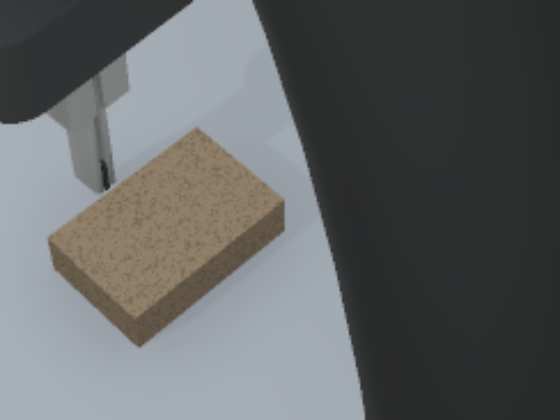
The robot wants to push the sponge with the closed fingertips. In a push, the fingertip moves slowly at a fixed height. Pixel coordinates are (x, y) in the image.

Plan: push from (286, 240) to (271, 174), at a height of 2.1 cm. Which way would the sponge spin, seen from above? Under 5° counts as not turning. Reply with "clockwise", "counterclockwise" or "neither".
counterclockwise
